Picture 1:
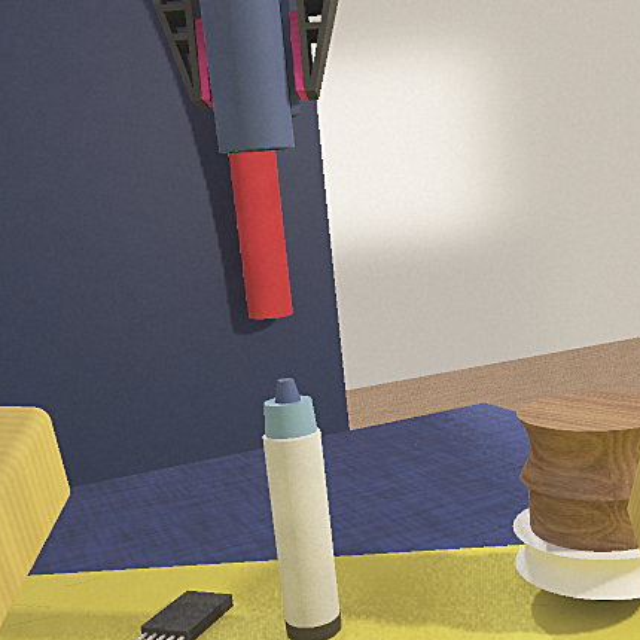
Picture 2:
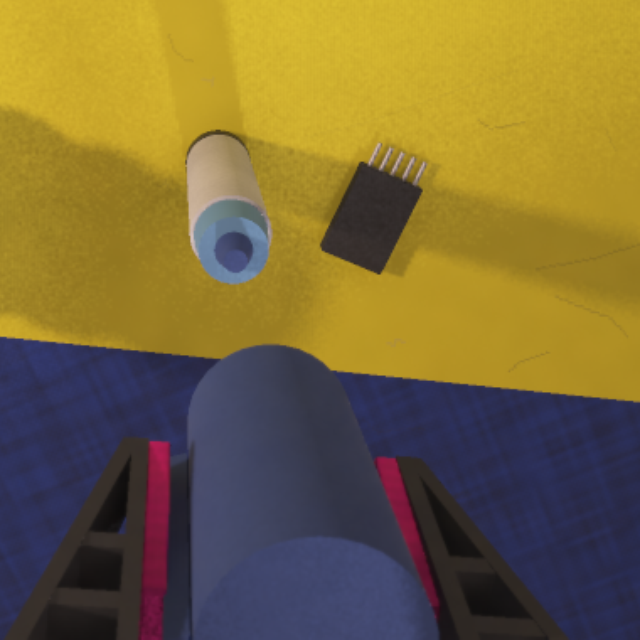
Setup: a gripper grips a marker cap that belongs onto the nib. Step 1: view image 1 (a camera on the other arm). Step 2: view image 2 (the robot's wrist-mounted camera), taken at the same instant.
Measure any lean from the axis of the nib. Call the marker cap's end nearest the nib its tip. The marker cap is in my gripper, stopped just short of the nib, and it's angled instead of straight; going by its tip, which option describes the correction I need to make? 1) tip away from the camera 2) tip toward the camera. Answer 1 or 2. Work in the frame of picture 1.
2
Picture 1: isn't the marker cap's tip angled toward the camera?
no
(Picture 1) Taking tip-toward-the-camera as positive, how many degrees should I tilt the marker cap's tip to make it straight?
3 degrees
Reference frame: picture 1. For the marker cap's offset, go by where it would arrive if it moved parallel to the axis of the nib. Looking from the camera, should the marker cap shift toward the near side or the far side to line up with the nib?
Far side
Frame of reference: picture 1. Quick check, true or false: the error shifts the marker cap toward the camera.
True
